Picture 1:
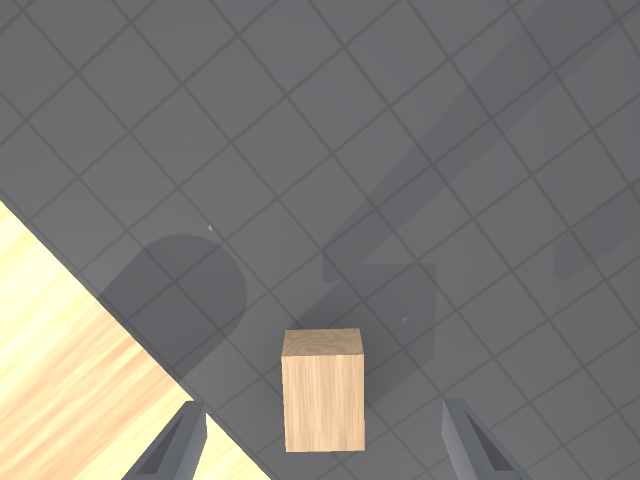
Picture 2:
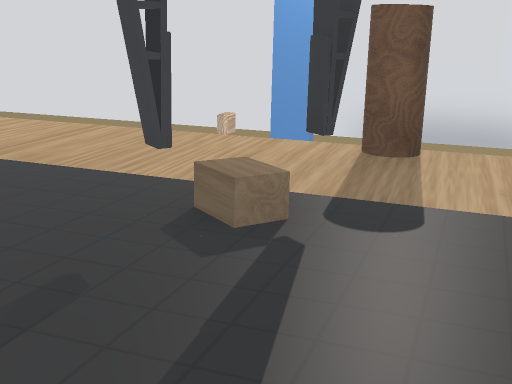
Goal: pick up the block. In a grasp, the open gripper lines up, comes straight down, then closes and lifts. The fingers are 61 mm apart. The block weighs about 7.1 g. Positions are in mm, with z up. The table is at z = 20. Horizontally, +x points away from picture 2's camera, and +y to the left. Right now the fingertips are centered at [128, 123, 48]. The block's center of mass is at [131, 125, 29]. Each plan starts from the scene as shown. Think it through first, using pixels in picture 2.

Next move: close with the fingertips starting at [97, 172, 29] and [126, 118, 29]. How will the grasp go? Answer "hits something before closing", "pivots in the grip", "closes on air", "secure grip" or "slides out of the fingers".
Open fingertips: [87, 211] and [258, 192]
Their height above the table: 9 mm
Way in: a finger hits the block at [255, 168].
Answer: hits something before closing

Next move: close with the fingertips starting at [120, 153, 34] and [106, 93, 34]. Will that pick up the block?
Open fingertips: [159, 180] and [336, 194]
Their height above the table: 14 mm
Way in: clear.
The fingers overlap it by 3 mm from their tips.
They meet a corner or a slope.
That's too steep for friction to hold.
Answer: No.

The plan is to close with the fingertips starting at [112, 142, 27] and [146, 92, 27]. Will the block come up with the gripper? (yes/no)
Open fingertips: [187, 205] and [326, 185]
Their height above the table: 7 mm
Way in: clear.
The fingers overlap it by 10 mm from their tips.
Width at the pads: 22 mm
Once gripped, the pads press on it head-on.
Weight: about 7.1 g
Center of mass: [240, 189], 6 mm horizontally from the middle of where it's gripped
The pads can hold that.
Answer: yes
